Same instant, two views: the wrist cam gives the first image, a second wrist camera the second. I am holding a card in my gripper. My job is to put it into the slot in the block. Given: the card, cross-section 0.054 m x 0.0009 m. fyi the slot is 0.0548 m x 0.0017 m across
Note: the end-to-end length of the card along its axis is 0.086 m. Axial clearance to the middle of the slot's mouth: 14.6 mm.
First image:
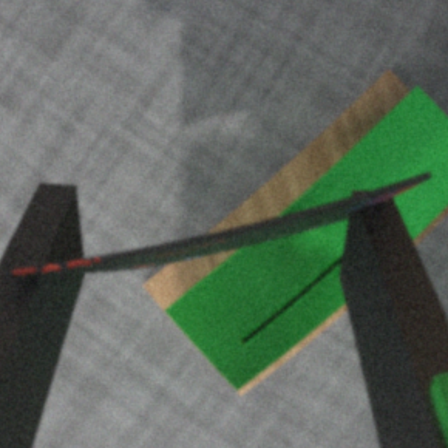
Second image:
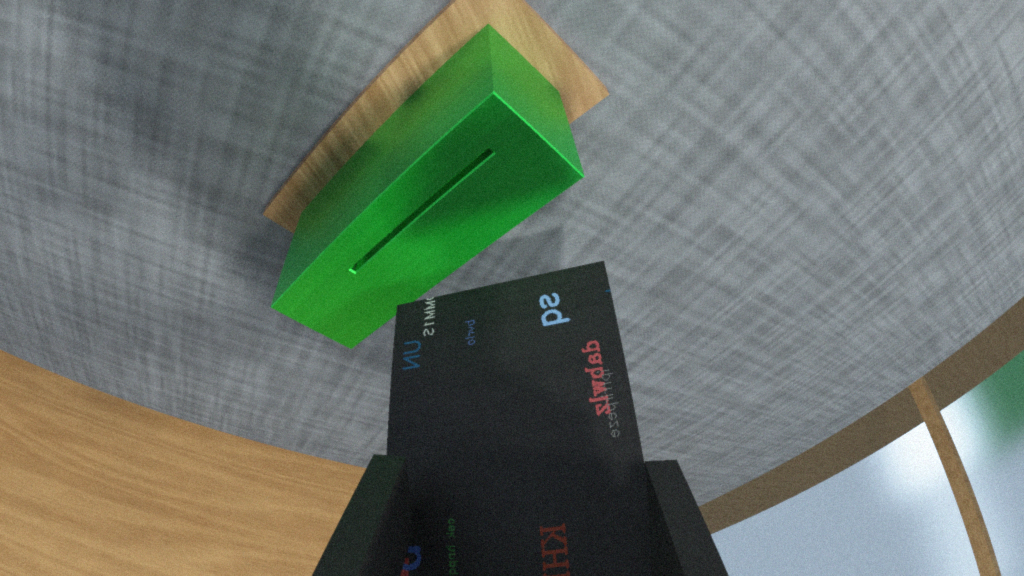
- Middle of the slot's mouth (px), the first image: (317, 280)
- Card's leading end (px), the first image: (243, 245)
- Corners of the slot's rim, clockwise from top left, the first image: (242, 339), (385, 214), (389, 218), (246, 343)
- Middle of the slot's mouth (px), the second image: (413, 216)
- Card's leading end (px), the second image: (496, 284)
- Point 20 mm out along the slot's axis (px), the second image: (407, 273)
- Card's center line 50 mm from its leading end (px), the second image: (507, 482)
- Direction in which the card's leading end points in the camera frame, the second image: [-0.06, -0.79, 0.61]
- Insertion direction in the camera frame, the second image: [-0.06, -0.74, 0.67]
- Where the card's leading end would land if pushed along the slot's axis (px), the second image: (494, 244)
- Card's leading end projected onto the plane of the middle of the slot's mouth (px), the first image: (246, 242)

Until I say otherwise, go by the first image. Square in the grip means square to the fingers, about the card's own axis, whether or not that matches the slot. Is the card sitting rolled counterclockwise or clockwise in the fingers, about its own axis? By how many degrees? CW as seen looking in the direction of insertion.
Counterclockwise, 14 degrees

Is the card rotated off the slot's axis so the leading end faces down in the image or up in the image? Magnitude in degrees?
Down, 4 degrees

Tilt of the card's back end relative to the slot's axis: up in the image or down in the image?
Up

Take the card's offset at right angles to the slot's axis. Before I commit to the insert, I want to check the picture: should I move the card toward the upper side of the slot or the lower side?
Move it toward the lower side in the picture.

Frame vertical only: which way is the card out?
Toward the top

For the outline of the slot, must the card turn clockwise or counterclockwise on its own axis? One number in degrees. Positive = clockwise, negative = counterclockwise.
-27

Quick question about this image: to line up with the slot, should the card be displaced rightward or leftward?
It should be displaced rightward.

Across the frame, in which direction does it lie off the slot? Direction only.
left
